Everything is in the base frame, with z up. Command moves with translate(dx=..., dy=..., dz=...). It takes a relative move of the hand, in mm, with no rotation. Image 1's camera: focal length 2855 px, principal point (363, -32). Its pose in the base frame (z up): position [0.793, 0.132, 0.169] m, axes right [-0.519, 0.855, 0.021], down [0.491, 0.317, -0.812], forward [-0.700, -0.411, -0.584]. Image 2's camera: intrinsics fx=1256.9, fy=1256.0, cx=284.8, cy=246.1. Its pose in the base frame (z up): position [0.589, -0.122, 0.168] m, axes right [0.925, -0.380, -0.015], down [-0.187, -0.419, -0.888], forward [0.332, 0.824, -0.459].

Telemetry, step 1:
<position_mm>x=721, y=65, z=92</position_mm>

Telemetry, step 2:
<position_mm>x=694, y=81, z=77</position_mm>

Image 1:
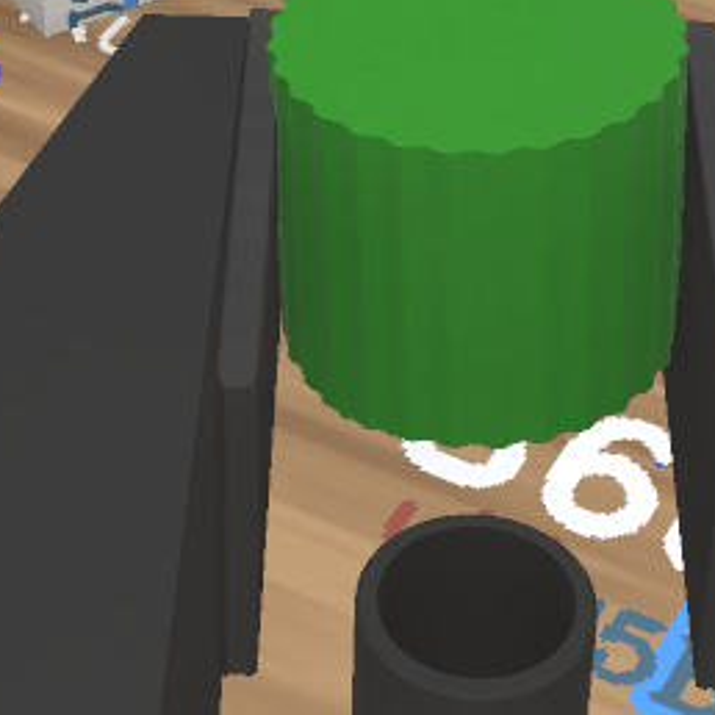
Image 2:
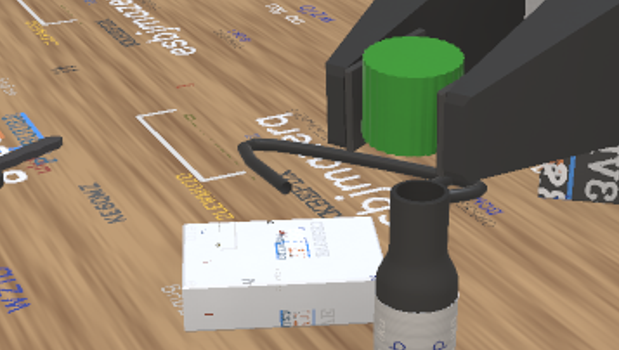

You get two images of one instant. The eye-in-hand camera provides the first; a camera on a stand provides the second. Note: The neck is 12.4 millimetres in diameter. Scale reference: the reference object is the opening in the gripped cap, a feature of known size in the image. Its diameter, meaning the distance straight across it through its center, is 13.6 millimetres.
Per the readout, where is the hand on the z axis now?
77
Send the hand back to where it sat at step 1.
translate(dx=27, dy=-16, dz=15)
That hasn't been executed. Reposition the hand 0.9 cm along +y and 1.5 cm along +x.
translate(dx=15, dy=9, dz=0)
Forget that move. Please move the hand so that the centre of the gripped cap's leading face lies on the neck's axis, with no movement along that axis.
translate(dx=4, dy=3, dz=0)
